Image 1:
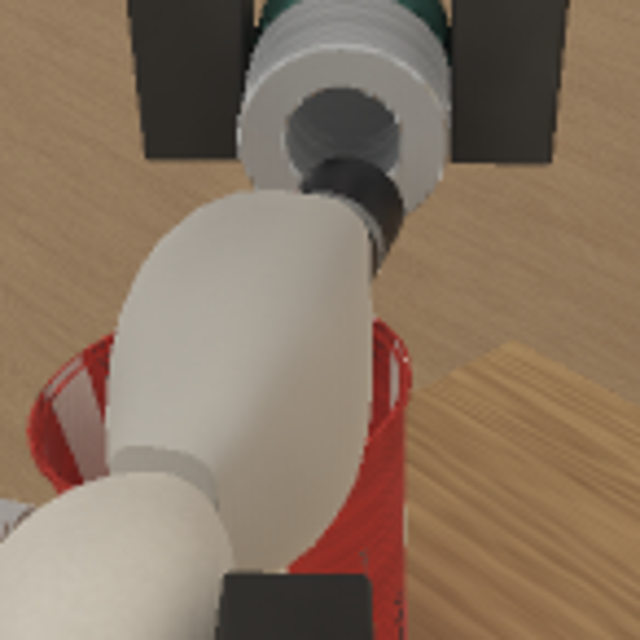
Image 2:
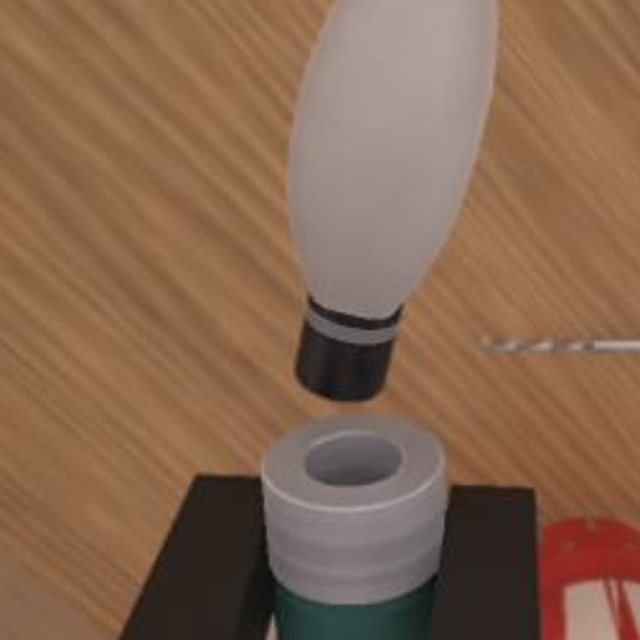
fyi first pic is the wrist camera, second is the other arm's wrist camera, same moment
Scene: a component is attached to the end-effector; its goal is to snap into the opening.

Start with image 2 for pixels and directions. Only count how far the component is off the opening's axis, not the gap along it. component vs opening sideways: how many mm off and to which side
1.1 mm, left

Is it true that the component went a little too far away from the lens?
Yes

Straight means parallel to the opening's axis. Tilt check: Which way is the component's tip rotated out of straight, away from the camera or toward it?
The tip is rotated 2° away from the camera.

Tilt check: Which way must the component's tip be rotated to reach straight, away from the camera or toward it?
The tip must be rotated 2° toward the camera.

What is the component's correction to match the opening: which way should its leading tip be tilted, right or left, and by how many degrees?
Right, 13 degrees

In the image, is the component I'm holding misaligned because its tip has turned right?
No

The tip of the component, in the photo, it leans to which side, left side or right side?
left
